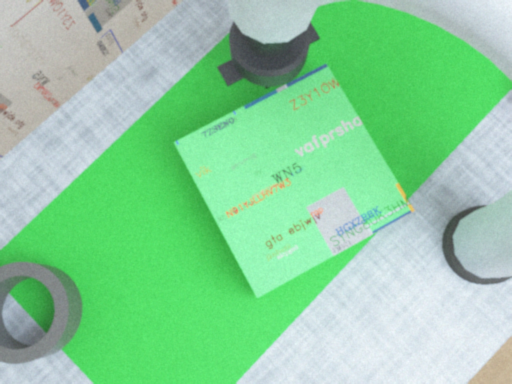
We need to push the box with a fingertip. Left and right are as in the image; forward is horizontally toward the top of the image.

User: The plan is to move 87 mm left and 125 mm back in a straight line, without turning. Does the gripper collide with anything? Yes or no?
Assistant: Yes
